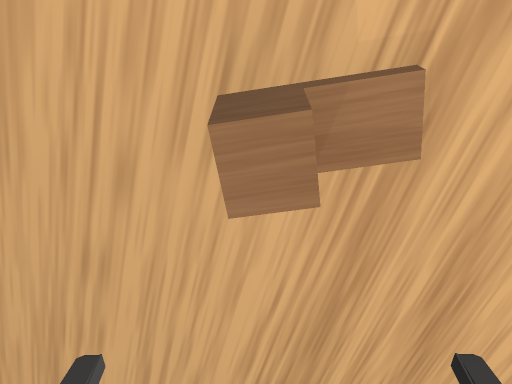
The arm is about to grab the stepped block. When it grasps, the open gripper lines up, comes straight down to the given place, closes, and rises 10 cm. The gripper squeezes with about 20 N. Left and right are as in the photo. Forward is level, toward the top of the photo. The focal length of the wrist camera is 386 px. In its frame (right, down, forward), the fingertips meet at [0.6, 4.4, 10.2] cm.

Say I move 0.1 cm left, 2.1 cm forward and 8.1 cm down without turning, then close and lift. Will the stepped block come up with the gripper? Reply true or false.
true

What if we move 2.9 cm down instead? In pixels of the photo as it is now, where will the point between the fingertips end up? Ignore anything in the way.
[273, 284]

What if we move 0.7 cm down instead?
[276, 336]

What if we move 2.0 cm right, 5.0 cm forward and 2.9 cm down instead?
[354, 142]

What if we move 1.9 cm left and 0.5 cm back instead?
[206, 371]

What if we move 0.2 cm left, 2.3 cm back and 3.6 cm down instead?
[266, 317]

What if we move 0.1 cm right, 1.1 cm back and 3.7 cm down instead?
[274, 290]
